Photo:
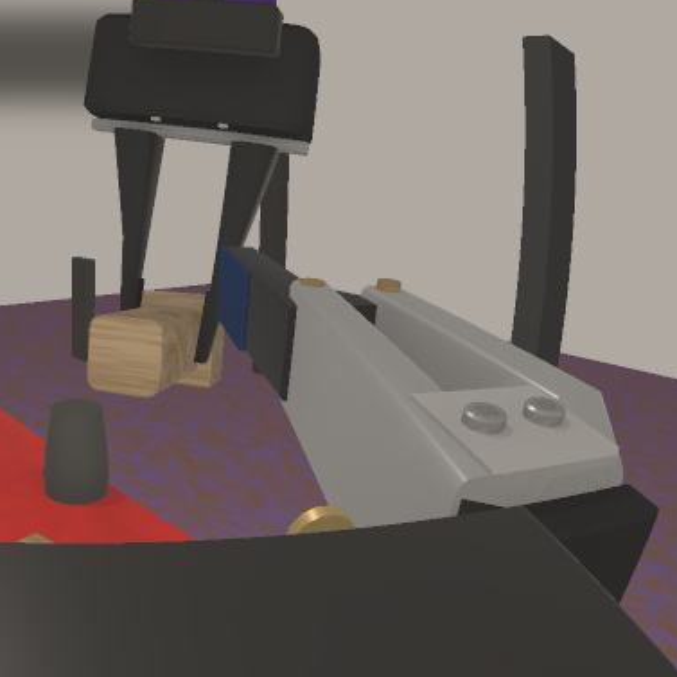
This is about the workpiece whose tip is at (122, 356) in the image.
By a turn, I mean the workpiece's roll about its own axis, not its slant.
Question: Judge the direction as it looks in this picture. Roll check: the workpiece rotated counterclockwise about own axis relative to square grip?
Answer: Yes
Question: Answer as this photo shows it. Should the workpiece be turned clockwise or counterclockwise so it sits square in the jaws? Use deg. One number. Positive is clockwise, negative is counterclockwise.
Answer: 6
